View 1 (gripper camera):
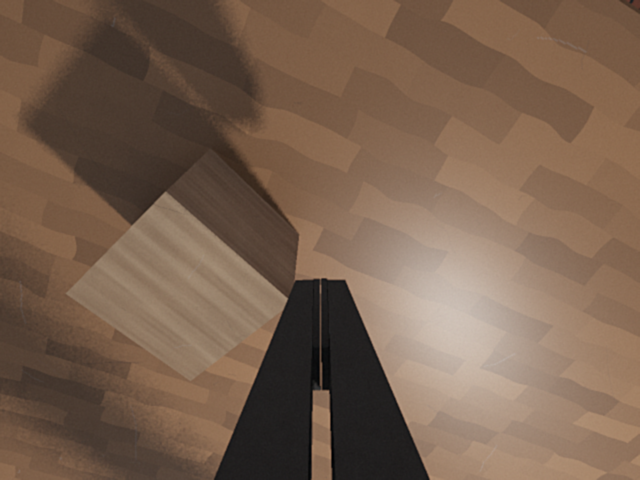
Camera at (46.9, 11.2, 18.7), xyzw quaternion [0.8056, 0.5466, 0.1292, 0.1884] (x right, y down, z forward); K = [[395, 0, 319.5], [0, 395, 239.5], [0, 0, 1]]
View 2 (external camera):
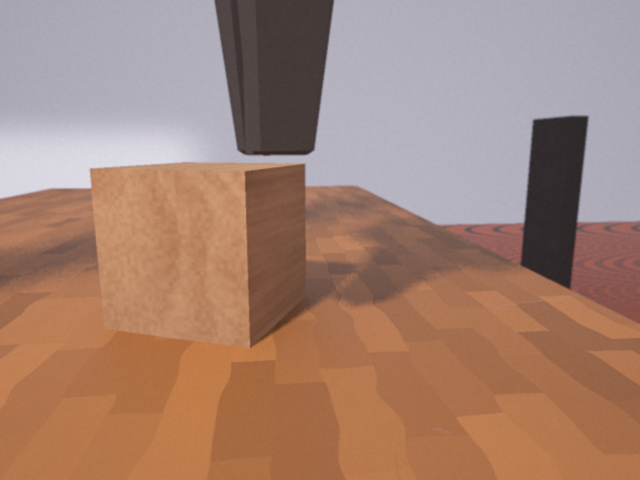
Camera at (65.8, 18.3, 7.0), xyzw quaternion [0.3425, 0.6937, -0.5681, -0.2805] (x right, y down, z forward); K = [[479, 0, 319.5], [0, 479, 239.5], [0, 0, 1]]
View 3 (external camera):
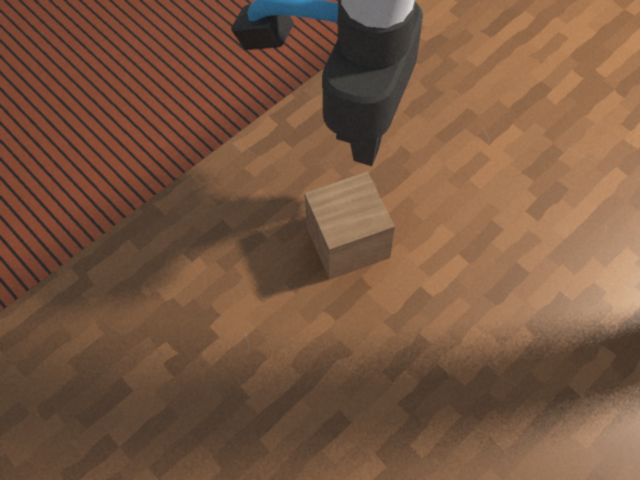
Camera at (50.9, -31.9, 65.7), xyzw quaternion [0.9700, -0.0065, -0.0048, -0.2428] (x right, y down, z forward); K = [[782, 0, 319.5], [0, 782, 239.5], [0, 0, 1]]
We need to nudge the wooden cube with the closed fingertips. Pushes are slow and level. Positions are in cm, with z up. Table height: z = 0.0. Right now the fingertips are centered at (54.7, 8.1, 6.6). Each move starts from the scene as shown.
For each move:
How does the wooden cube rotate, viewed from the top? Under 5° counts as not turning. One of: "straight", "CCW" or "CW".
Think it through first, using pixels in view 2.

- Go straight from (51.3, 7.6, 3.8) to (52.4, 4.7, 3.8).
Center of mass: (211, 240)
Path: (327, 229) to (251, 225)
The line of the push goes through the center of mass.
That leaves almost no lever to turn it.
Answer: straight

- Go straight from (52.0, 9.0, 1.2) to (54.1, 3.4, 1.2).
Center of mass: (211, 240)
Path: (347, 307) to (202, 292)
Looking along the push, its line passes 1.1 cm left of the center of mass.
Pushing on the left turns it clockwise.
Answer: CW

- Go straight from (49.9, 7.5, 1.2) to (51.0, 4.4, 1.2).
Center of mass: (211, 240)
Path: (346, 285) to (271, 279)
Looking along the push, its line passes 1.4 cm right of the center of mass.
Pushing on the right turns it counterclockwise.
Answer: CCW

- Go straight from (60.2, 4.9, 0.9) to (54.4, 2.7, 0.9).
Center of mass: (211, 240)
Path: (62, 363) to (185, 297)
Looking along the push, its line passes 0.7 cm left of the center of mass.
Pushing on the left turns it clockwise.
Answer: CW

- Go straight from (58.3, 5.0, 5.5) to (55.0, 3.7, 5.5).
Center of mass: (211, 240)
Path: (115, 194) to (181, 184)
The line of the push goes through the center of mass.
That leaves almost no lever to turn it.
Answer: straight
